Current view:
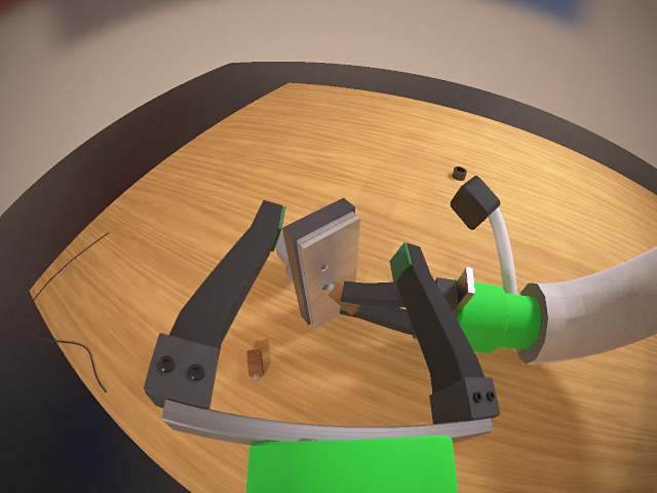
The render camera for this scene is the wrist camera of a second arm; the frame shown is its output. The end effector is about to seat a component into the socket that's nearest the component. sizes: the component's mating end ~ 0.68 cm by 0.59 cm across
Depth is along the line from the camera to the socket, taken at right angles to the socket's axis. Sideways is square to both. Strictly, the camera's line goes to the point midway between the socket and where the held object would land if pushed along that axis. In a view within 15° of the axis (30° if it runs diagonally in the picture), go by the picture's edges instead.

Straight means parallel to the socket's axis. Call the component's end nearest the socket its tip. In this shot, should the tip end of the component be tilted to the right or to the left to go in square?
It should be tilted to the right.
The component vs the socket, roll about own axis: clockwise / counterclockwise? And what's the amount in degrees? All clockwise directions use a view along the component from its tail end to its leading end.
Unclear from this view: probably between 23 degrees clockwise and 36 degrees counterclockwise. I'd look again from closer, or from another side.
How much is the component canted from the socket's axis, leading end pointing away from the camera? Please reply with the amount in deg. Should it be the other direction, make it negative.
-10
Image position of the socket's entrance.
(325, 287)
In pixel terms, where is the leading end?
(329, 286)
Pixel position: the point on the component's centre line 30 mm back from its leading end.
(356, 308)
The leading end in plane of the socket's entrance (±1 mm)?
Yes
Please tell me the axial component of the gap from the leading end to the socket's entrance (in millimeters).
1 mm
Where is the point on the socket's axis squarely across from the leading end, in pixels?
(326, 288)
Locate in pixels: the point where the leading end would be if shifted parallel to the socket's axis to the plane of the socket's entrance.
(329, 285)
